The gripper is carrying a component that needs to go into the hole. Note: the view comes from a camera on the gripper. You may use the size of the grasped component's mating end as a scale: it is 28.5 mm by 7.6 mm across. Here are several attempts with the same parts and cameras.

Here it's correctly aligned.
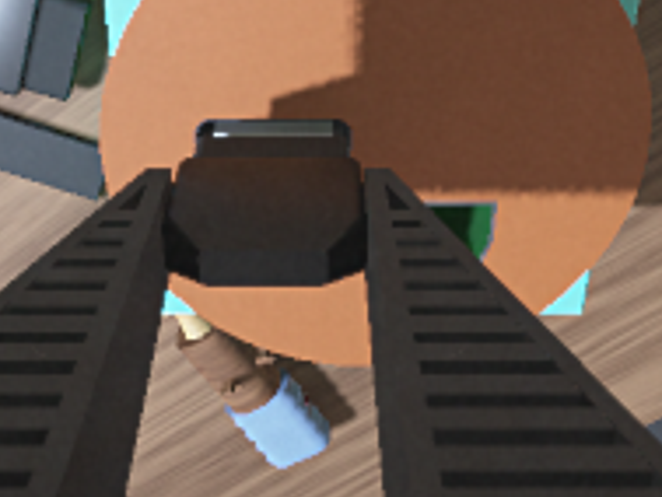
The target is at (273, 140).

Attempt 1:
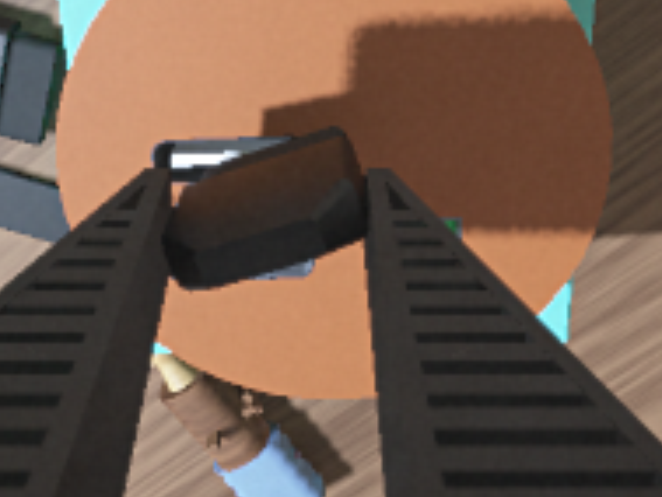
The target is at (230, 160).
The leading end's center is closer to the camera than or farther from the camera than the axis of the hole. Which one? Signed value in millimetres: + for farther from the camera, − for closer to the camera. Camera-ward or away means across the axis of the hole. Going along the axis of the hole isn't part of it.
-2
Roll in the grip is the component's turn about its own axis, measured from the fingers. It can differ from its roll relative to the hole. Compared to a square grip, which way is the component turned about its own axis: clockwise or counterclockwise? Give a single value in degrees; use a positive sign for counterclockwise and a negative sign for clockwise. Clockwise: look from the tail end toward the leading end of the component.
19
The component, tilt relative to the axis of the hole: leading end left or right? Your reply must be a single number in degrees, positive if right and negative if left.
2
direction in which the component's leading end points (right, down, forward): [0.04, -0.32, 0.95]

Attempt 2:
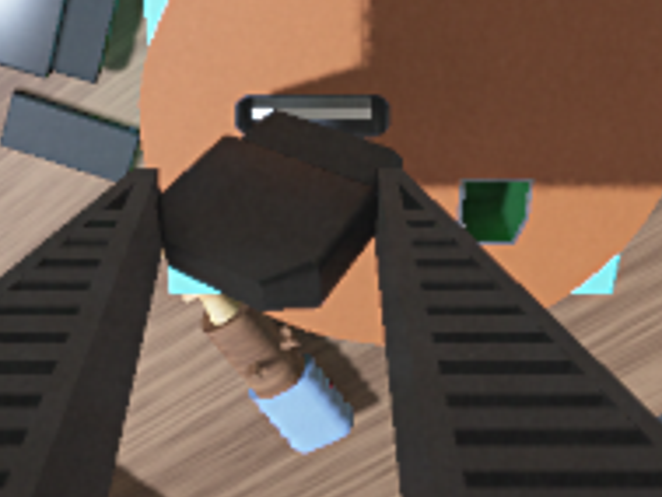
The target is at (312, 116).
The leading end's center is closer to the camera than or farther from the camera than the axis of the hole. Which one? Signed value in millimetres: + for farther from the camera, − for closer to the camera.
1
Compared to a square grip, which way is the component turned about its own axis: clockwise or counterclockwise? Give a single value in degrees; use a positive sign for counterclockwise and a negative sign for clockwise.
4
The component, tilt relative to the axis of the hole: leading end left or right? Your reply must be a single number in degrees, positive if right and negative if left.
33
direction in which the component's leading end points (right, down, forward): [0.53, -0.54, 0.65]

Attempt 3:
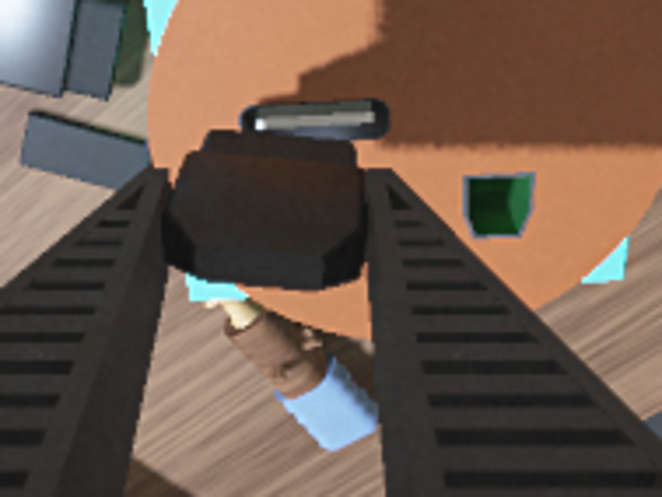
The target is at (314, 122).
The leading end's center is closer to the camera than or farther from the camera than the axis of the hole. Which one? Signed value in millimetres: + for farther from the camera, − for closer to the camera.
1
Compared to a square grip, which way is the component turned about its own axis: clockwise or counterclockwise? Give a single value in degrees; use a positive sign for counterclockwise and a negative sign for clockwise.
-4
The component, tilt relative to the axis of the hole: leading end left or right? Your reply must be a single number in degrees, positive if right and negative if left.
3
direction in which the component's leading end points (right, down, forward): [0.06, -0.45, 0.89]

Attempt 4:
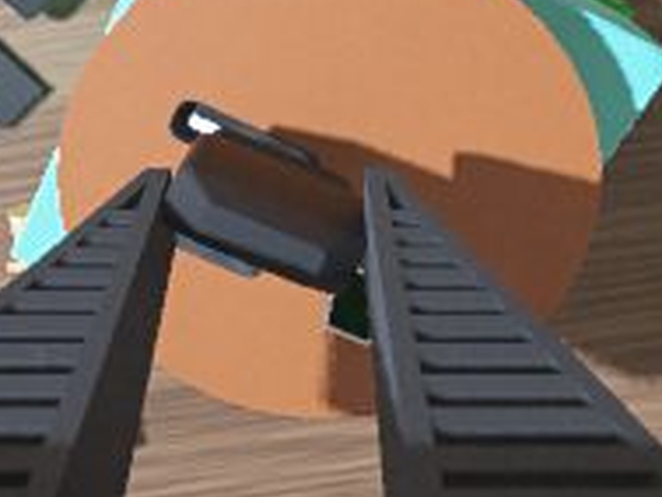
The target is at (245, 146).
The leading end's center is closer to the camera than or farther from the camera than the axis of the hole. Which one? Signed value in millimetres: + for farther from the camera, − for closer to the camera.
2
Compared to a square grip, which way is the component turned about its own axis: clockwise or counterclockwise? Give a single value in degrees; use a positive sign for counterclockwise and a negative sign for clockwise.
-23
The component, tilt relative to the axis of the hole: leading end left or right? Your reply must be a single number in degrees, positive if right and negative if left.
3
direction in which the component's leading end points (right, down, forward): [0.04, -0.25, 0.97]

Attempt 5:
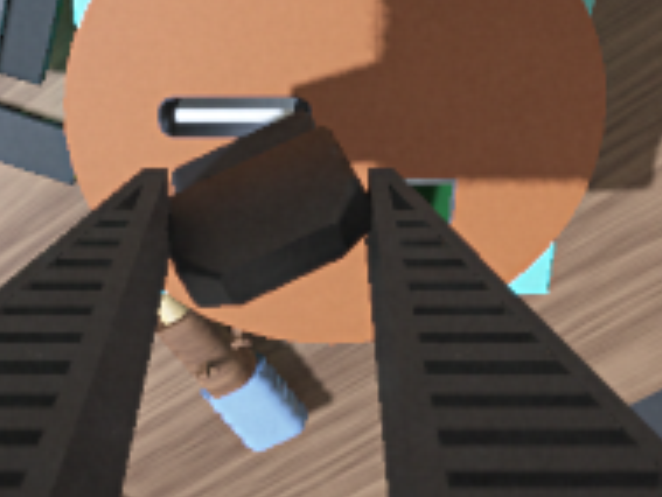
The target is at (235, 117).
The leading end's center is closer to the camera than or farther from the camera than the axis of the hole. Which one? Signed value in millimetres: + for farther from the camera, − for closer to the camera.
2
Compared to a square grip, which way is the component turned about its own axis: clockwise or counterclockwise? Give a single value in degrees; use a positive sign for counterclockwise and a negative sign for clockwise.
21
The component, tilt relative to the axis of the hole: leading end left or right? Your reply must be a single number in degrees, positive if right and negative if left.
-13
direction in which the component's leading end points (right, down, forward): [-0.23, -0.42, 0.88]
